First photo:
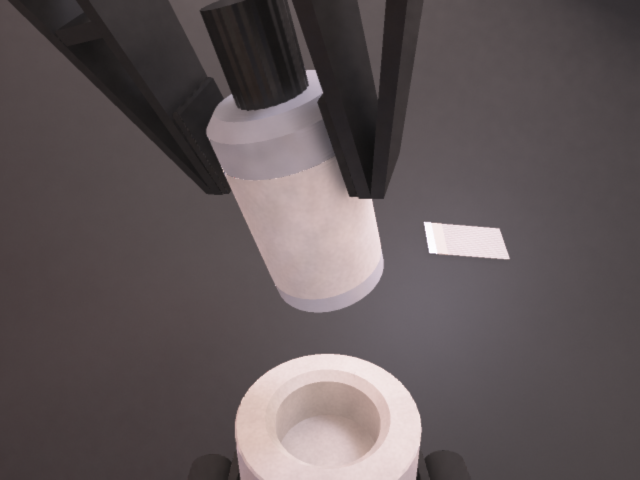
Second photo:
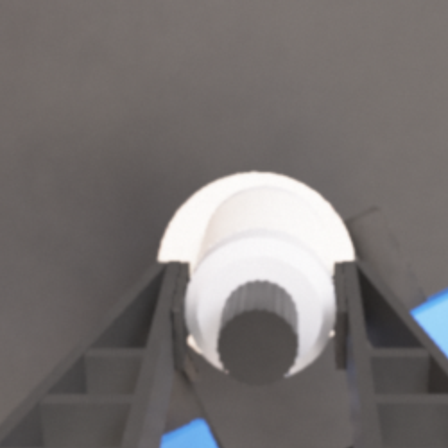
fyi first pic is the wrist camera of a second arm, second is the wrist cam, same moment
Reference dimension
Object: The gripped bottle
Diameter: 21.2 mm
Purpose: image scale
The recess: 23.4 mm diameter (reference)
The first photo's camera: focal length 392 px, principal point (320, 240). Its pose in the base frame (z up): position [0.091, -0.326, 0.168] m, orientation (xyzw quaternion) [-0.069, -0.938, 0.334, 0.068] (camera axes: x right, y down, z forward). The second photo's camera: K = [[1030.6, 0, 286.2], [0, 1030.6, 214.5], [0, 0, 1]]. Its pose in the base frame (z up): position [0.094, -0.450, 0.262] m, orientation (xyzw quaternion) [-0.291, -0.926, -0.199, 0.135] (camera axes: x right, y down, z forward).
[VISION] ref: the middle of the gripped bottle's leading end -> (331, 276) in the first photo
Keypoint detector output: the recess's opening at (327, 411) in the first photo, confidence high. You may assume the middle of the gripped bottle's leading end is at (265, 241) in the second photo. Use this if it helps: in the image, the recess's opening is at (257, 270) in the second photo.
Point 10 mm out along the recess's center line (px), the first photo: (327, 375)
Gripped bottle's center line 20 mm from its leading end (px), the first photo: (304, 192)
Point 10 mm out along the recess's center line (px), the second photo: (260, 268)
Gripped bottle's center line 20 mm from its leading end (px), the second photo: (262, 277)
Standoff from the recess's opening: 32 mm
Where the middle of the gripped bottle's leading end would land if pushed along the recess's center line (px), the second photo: (254, 254)
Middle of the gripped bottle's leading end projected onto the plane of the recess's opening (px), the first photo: (331, 400)
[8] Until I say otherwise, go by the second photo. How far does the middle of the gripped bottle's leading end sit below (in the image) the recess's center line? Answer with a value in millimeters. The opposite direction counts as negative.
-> -3
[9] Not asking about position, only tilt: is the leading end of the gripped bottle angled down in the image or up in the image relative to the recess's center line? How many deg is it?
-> 21° up
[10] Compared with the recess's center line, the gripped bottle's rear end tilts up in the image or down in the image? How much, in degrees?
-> 21° down
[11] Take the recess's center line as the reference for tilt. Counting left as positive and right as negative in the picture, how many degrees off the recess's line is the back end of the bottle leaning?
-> 5°
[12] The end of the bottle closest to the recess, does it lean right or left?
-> It leans right.
